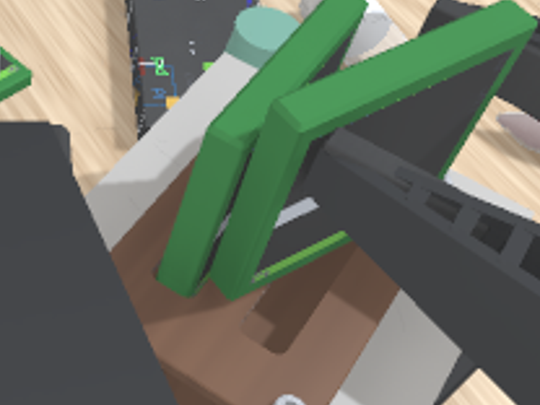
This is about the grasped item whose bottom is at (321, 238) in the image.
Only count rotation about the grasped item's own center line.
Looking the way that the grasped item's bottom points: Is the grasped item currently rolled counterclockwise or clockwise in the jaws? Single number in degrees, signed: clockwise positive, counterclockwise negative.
23.6
